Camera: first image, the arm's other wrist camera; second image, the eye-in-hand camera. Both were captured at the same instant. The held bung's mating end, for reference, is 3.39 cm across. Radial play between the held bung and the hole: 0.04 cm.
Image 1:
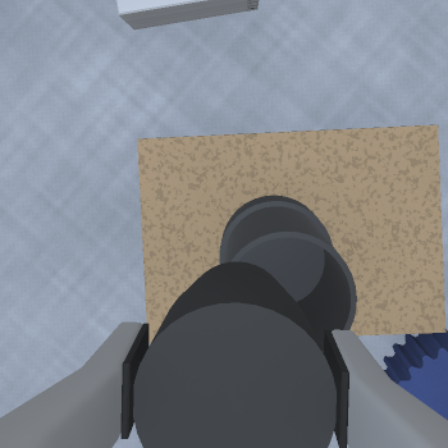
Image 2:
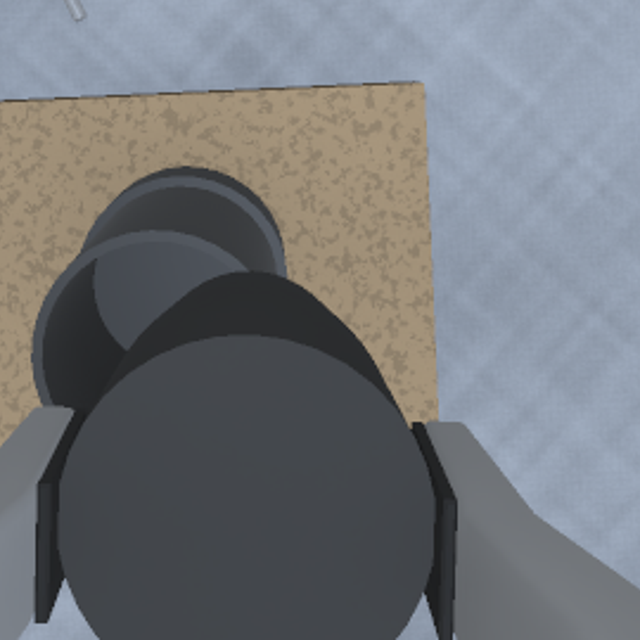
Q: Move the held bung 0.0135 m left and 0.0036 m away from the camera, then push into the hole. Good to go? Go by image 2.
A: Yes. It's already straight, so go ahead.
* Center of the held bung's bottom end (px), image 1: (236, 312)
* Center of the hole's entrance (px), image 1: (287, 299)
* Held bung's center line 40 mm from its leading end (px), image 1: (234, 401)
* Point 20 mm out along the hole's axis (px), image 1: (296, 331)
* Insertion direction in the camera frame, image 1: [0.03, -0.02, 1.00]
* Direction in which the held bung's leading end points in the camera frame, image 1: [0.03, -0.02, 1.00]
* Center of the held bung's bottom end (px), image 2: (249, 366)
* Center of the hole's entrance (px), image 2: (156, 356)
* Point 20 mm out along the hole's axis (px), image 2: (138, 412)
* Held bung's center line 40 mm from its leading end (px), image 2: (245, 518)
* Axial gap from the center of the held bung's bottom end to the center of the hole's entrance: 0.0067 m
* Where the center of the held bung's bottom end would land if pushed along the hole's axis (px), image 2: (250, 349)
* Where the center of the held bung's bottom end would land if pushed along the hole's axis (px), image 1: (237, 303)
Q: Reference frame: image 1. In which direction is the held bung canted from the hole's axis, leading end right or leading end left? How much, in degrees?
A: 0 degrees
